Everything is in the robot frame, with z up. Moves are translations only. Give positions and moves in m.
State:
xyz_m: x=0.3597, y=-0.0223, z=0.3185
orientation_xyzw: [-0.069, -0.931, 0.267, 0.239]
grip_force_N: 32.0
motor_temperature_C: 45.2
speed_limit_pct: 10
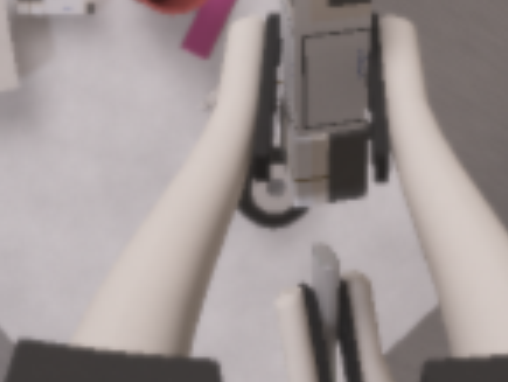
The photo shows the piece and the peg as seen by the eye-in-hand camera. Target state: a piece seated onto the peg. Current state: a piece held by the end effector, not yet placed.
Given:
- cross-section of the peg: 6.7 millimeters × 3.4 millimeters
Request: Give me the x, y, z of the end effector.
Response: x=0.3597, y=-0.0223, z=0.3185
